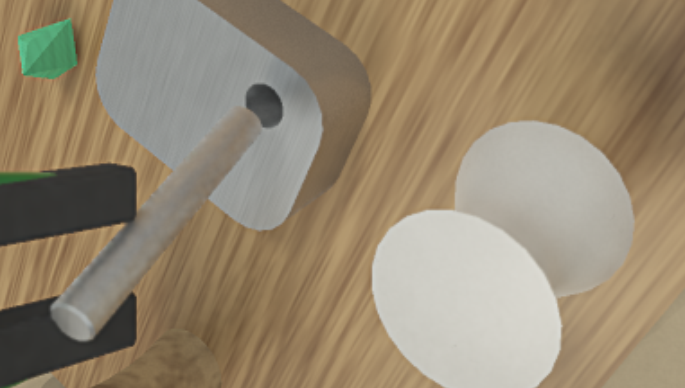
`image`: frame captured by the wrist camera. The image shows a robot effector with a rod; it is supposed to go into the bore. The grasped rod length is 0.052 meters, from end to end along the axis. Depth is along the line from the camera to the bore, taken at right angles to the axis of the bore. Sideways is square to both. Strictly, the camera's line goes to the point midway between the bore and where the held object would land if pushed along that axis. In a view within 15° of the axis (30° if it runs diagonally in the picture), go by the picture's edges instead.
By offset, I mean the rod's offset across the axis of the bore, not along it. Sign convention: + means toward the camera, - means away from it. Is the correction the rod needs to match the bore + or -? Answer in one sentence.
The correction is -.
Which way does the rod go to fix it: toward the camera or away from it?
Away from the camera, 2.5 mm.
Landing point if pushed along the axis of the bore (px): (274, 106)
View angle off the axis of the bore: 42.9°
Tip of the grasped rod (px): (245, 121)
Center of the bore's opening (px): (263, 105)
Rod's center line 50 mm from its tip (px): (77, 316)
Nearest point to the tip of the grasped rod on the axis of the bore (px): (234, 120)
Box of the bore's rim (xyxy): [245, 83, 283, 128]
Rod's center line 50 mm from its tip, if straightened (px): (27, 233)
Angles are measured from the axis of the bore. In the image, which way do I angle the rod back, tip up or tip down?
Tip down
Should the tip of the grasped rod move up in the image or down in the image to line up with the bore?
Up
